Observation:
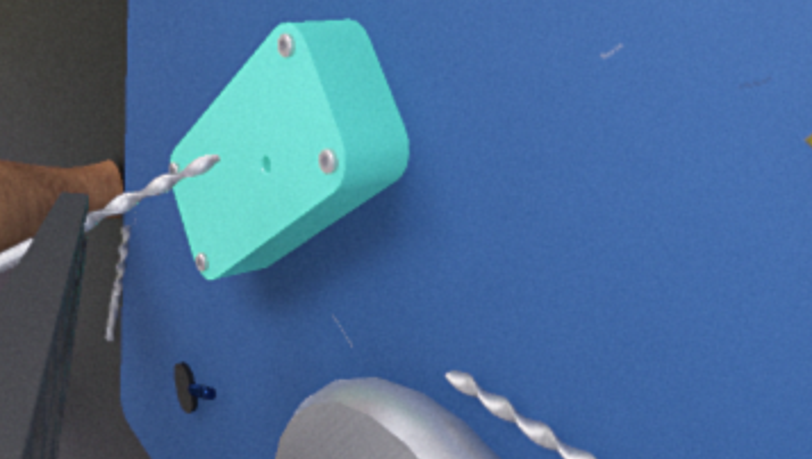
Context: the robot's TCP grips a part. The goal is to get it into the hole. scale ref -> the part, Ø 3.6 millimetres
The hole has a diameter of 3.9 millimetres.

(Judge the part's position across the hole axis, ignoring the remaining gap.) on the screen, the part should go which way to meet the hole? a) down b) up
a
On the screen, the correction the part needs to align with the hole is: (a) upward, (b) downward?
(b) downward
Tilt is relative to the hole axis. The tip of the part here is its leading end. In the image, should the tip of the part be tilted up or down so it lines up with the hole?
down
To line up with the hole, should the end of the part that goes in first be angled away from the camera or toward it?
away
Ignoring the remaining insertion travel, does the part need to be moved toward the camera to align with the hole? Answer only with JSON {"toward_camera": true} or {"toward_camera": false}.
{"toward_camera": false}
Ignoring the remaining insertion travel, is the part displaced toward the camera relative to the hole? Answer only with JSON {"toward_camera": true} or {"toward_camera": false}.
{"toward_camera": true}
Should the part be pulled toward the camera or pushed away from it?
pushed
